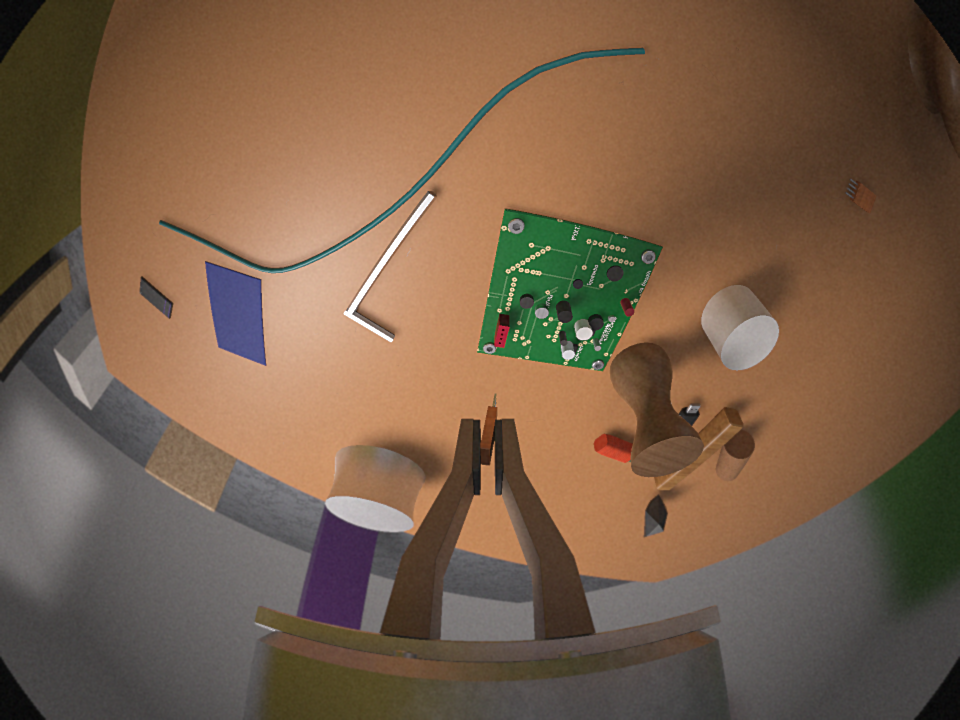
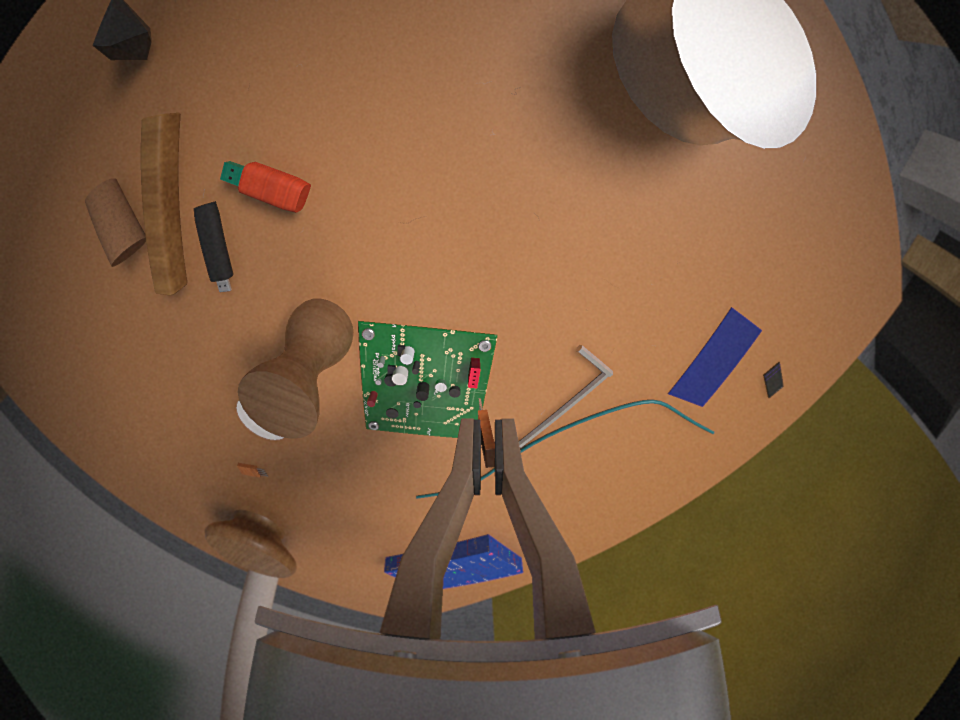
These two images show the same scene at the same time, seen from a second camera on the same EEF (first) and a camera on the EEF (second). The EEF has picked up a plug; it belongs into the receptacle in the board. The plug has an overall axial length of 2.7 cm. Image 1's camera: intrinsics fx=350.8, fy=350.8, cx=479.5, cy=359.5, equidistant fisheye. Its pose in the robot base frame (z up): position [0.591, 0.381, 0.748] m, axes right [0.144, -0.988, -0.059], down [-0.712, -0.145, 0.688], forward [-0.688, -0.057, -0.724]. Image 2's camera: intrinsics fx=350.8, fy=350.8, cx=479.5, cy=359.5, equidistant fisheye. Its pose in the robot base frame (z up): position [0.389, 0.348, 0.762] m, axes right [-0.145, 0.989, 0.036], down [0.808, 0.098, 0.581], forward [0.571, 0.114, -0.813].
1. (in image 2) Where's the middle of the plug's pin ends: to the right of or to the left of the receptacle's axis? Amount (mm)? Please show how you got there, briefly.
Tip at (479, 405), receptacle at (474, 378)
Gap along the axis ≈ 28.9 mm
Pushed straight in, it lands at (477, 363)
Its miss has a component of 4.1 px to the right
Scale that way ≈ 2.1 px/mm
Offset = 4.1 / 2.1 = 2.0 mm
Final answer: 2.0 mm right

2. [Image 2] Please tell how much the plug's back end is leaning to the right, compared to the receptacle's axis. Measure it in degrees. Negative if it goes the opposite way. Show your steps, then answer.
Tip at (479, 405)
20 mm back along its center line: (487, 443)
If it were straight, that would be at (481, 443)
The difference has a component of 5.8 px to the right
At about 2.76 px/mm, that's 5.8 / 2.76 = 2.1 mm
Its back end leans asin(2.1 / 20) = 6° that way, so its tip points to the left
Final answer: 6

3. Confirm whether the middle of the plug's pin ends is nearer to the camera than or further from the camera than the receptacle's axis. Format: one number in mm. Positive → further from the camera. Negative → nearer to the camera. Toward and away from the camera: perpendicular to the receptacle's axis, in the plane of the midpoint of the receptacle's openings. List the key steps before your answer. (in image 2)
Image 2: tip at (479, 405), receptacle at (474, 378)
Image 1: tip at (495, 400), receptacle at (501, 336)
Let g be the gap along the axis, d the offset away from image 2's camera, and s the offset to the right in image 2
s ≈ 1.9 mm
In image 2 it looks 11.1 mm out along the axis: 0.62 g + 0.78 d - 0.01 s = 11.1
In image 1 it looks 25.3 mm out along the axis: 0.64 g - 0.77 d = 25.3
Solving: g = 29.0 mm, d = -8.8 mm
Final answer: -8.8

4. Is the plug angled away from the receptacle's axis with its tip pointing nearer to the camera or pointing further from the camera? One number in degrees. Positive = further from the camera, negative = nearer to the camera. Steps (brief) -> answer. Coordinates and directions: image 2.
Tip at (479, 405)
20 mm back along its center line: (487, 443)
If it were straight, that would be at (481, 443)
The difference has a component of 1.0 px further from the camera
At about 1.79 px/mm, that's 1.0 / 1.79 = 0.6 mm
Its back end leans asin(0.6 / 20) = 2° that way, so its tip points nearer to the camera
Final answer: -2

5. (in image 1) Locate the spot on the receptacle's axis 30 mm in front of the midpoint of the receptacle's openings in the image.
(500, 387)

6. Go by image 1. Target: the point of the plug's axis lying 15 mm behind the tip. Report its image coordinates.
(489, 430)

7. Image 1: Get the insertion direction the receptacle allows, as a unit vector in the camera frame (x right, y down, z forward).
[0.06, -0.69, 0.72]

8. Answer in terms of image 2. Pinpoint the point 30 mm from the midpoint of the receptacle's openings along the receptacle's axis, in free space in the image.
(475, 423)

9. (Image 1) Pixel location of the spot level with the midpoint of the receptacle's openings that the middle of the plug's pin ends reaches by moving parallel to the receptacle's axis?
(497, 351)
